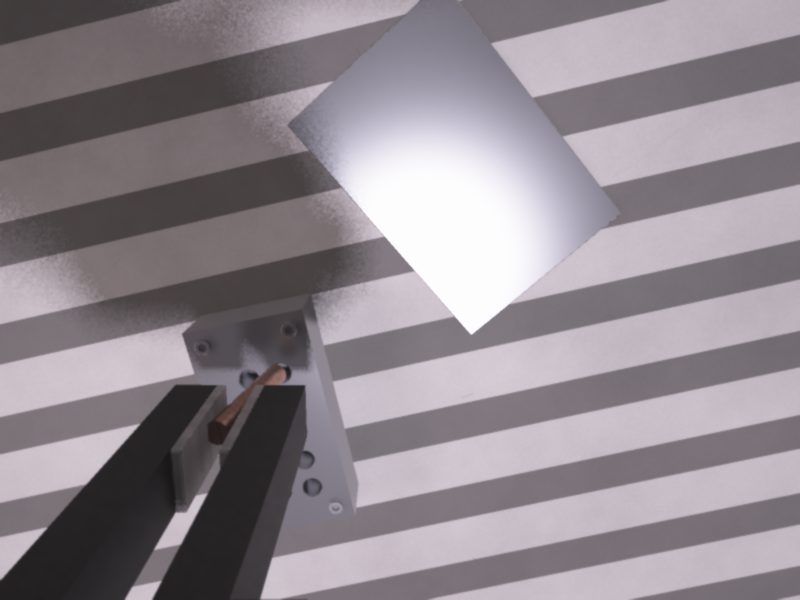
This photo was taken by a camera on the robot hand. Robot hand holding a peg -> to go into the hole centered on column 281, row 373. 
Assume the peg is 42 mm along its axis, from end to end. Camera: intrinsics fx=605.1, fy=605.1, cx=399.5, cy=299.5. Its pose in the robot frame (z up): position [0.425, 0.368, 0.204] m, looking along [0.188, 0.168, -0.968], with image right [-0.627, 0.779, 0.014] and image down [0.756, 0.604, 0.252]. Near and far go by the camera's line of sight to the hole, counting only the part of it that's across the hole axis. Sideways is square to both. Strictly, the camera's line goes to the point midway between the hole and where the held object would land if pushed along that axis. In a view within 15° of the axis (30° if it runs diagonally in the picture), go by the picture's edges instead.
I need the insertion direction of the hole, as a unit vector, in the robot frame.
[0.00, 0.00, -1.00]
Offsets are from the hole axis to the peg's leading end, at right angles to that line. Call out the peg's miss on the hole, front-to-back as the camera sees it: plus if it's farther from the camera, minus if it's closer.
-4 mm
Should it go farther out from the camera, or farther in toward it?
Farther out from the camera, 4 mm.
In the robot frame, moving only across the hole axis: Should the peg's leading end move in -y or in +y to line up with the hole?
+y
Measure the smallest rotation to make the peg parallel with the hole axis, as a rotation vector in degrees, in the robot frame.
[-8, -4, 0]
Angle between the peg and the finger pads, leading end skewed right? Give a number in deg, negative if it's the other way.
9
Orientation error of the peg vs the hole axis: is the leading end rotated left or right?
right
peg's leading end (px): (276, 374)
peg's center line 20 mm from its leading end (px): (251, 398)
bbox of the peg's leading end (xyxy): [266, 364, 285, 383]
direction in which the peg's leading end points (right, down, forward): [0.14, -0.22, 0.97]
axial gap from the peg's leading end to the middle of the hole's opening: 11 mm
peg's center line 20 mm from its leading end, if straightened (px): (262, 401)
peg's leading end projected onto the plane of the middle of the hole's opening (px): (282, 361)
